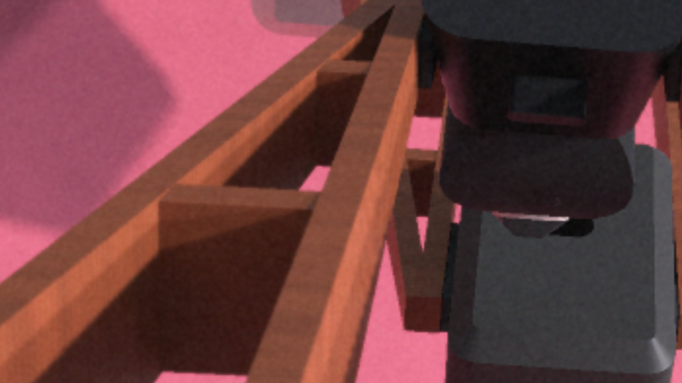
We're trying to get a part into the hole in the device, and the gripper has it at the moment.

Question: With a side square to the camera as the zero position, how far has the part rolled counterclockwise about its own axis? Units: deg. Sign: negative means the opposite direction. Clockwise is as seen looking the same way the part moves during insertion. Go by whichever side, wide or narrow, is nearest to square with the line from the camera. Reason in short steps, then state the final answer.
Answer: Across its tip, its midline runs from (511, 229) to (547, 232)
Square to the camera, that would run from (511, 229) to (547, 233)
So it's rolled about 2° counterclockwise
Final answer: 2
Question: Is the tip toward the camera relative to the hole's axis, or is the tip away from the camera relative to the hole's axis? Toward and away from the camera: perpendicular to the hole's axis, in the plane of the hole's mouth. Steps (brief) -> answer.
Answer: Tip at (529, 231), hole at (553, 222)
Gap along the axis ≈ 6.9 mm
Pushed straight in, it lands at (524, 279)
Its miss has a component of 59.3 px toward the camera
Scale that way ≈ 7.1 px/mm
Offset = 59.3 / 7.1 = 8.4 mm
Final answer: toward
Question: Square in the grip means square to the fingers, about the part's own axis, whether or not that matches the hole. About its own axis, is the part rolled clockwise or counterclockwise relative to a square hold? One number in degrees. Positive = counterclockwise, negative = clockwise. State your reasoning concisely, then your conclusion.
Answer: Across its tip, its midline runs from (511, 229) to (547, 232)
Square in the fingers, that would run from (511, 230) to (547, 232)
So it's rolled about 0°
Final answer: 0
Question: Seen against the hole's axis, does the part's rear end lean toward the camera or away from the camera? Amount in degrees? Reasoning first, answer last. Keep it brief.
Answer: If it were straight, the part would be seen about 45° from end-on
It's seen about 37° from end-on
Its rear end leans 45 - 37 = 8° toward the camera, so its tip points away from the camera
Final answer: toward, 8°
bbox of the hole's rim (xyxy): [512, 208, 593, 237]
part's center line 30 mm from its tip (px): (551, 23)
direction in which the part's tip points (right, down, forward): [-0.10, 0.69, 0.71]
